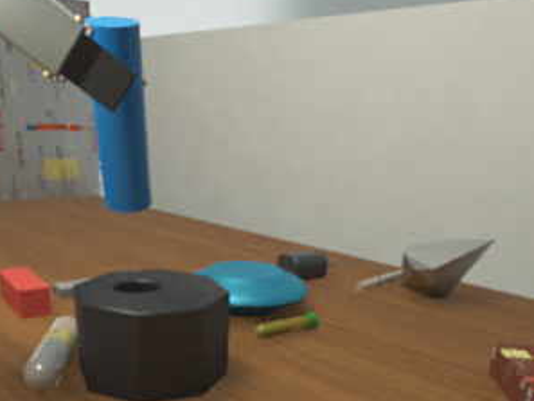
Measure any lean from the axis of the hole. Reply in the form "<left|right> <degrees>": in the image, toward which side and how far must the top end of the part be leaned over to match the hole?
right 3
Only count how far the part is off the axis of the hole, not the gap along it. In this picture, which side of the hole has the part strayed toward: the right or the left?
It has strayed toward the left.
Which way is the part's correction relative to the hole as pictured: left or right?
Right
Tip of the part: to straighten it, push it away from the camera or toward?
Toward
